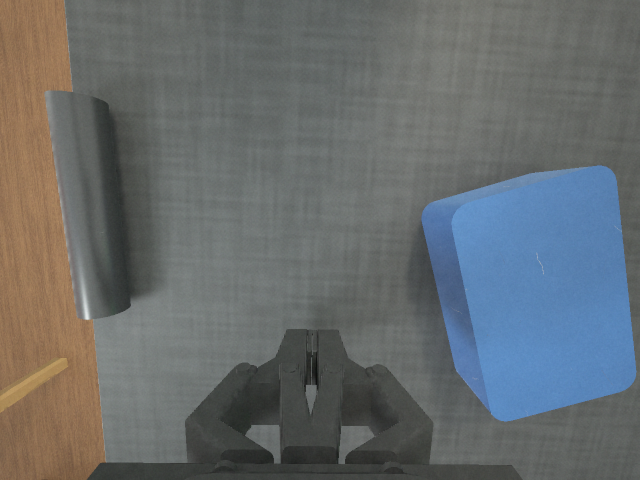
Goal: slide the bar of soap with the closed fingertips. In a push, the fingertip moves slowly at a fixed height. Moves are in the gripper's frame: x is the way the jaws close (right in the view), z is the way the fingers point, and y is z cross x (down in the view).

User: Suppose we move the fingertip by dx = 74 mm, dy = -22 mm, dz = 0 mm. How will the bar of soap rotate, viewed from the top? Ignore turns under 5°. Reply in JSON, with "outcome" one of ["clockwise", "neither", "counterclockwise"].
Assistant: {"outcome": "neither"}
